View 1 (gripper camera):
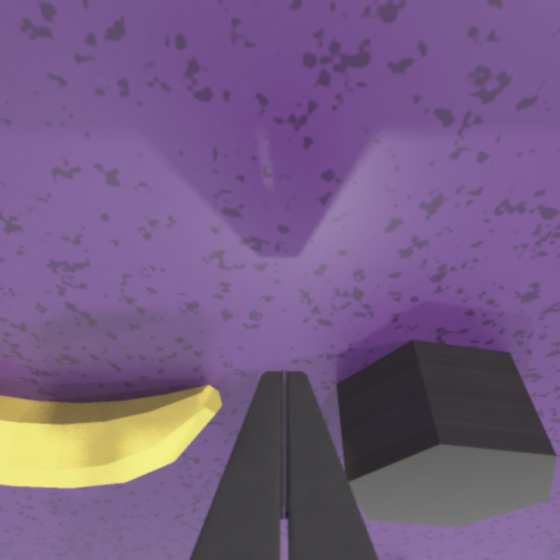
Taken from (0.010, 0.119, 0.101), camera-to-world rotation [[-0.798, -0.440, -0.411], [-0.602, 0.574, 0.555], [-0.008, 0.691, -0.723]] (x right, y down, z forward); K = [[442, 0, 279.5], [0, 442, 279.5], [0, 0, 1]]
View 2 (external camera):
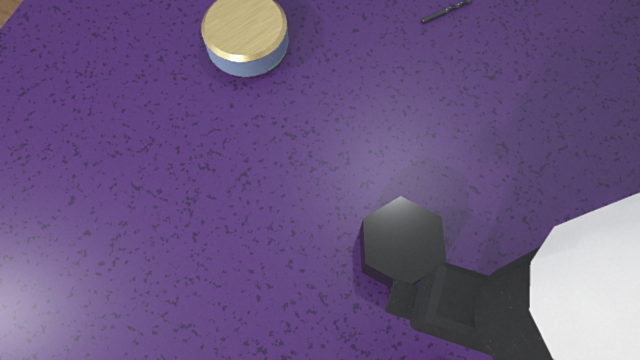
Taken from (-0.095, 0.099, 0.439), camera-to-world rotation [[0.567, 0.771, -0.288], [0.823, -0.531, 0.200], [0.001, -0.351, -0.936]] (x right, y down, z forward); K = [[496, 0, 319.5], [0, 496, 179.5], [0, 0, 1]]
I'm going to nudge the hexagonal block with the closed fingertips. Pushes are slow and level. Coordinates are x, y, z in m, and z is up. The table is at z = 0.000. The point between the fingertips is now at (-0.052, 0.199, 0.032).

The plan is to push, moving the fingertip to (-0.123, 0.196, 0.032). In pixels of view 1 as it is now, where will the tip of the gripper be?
(460, 445)

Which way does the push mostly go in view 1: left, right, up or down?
right

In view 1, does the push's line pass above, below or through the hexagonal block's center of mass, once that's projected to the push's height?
Above it

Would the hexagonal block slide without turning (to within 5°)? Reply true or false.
false

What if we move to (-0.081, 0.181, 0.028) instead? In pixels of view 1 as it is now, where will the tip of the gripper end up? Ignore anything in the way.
(407, 371)

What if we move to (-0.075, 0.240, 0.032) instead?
(265, 452)
